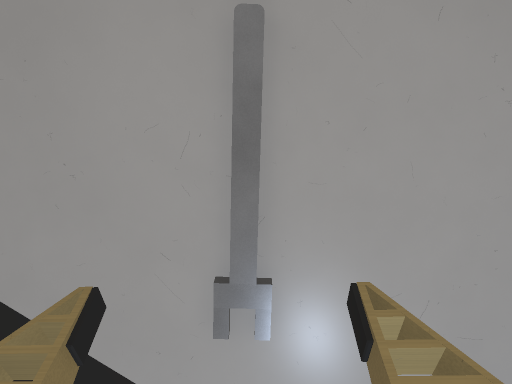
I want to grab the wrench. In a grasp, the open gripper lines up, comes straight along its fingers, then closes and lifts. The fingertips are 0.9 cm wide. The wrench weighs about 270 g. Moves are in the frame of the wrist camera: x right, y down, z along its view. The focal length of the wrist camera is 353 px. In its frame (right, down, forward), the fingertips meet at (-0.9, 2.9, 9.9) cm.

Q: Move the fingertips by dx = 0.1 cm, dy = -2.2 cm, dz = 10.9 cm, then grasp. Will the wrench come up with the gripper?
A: Yes
